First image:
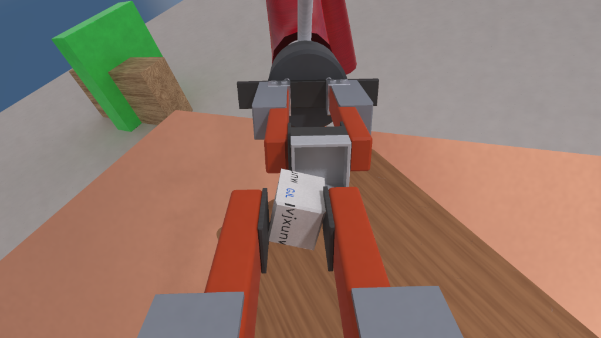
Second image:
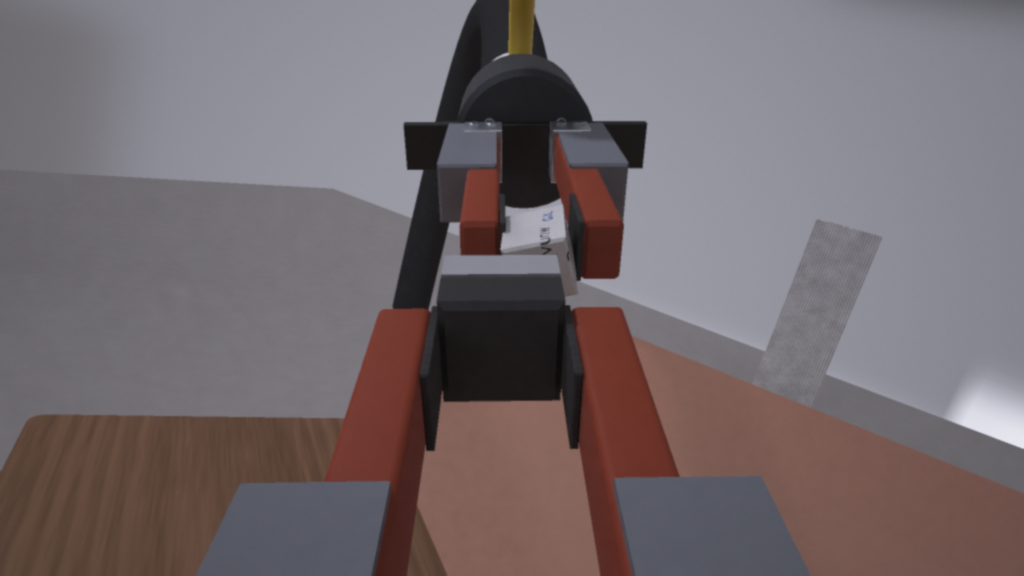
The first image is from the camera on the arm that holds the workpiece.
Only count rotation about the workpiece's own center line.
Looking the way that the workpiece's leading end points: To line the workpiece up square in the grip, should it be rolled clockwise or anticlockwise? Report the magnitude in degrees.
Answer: anticlockwise, 14°
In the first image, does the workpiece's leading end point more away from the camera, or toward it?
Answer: away
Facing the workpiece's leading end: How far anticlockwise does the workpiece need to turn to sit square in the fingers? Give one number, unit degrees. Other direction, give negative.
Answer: -14
